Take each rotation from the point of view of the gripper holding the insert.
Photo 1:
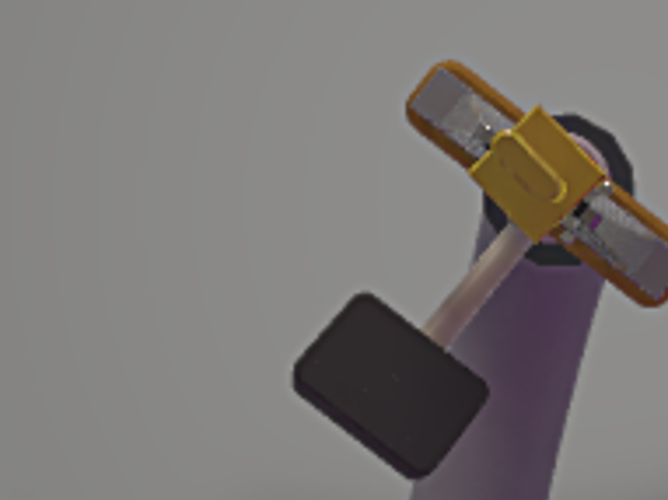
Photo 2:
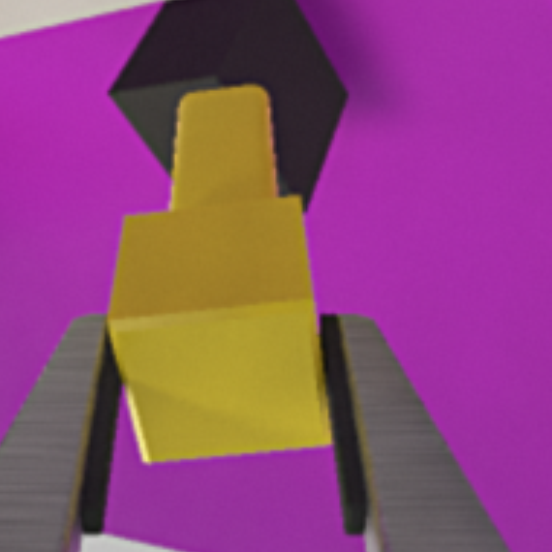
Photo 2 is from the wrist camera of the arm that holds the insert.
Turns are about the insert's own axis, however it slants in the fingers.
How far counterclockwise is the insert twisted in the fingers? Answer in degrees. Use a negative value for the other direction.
8
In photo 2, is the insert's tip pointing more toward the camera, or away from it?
away
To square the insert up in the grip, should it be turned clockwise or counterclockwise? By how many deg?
8° clockwise
